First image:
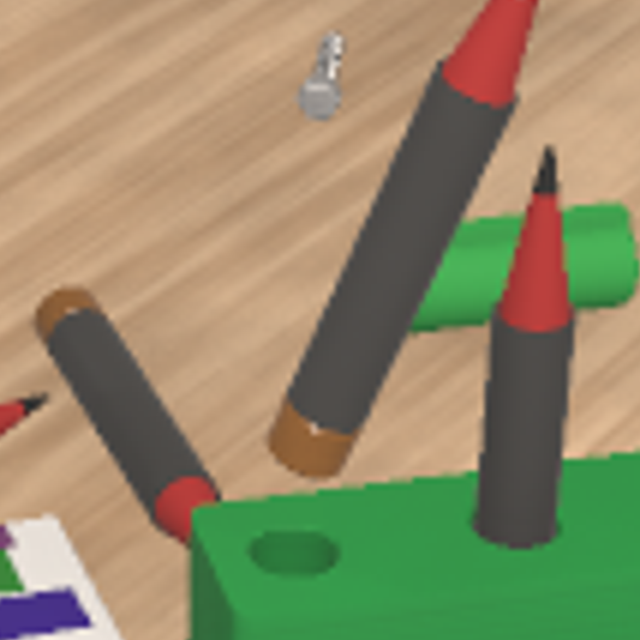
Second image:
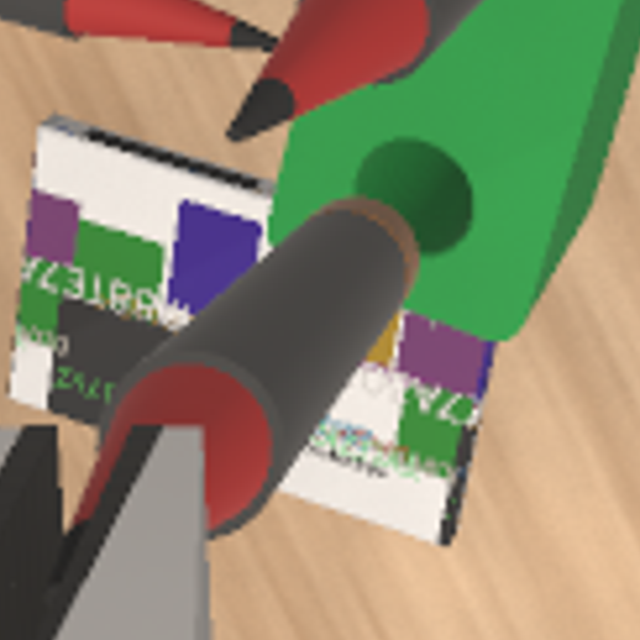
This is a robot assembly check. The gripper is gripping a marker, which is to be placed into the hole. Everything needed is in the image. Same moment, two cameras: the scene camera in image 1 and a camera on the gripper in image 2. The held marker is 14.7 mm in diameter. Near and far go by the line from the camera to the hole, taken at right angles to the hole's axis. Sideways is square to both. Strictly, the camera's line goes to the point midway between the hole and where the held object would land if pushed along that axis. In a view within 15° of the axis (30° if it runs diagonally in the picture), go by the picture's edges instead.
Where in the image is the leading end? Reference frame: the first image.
(302, 456)
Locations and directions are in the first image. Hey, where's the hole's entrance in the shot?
(293, 550)
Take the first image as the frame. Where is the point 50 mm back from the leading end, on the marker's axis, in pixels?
(412, 220)
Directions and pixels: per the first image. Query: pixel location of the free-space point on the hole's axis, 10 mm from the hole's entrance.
(296, 502)
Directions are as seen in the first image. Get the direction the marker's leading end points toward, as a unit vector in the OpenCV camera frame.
[-0.34, 0.75, 0.56]
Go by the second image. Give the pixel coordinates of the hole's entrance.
(412, 199)
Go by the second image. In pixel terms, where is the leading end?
(358, 257)
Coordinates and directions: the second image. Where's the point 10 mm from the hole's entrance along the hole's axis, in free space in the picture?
(385, 232)
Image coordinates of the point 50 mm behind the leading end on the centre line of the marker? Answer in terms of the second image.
(266, 360)
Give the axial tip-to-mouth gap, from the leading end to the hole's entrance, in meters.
0.0192 m
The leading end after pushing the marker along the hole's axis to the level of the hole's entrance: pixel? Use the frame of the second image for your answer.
(411, 191)
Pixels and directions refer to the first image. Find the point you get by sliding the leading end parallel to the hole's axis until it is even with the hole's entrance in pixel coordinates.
(298, 548)
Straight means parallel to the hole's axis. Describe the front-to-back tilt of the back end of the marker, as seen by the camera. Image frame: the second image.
Leaning toward the camera
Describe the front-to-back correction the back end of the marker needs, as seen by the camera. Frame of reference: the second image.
Leaning away from the camera
